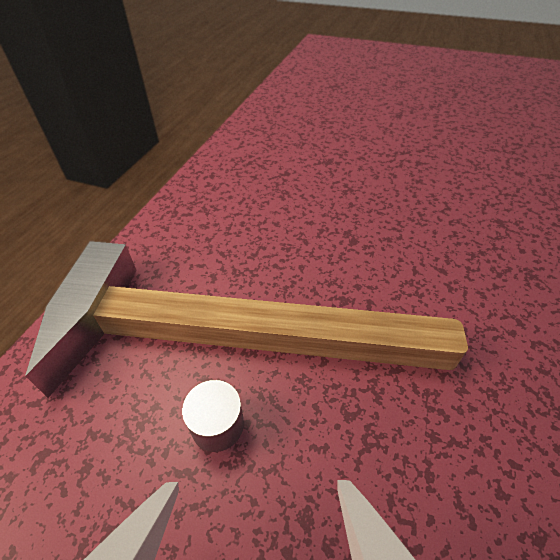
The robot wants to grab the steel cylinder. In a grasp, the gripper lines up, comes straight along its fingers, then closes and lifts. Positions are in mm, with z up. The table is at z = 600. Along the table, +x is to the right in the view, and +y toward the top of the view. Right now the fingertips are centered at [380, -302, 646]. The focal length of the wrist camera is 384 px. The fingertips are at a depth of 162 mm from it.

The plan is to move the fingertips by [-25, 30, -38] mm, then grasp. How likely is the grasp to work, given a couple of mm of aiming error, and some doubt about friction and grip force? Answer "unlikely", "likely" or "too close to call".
unlikely

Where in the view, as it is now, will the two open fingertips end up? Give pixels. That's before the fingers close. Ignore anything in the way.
[156, 444] and [279, 442]
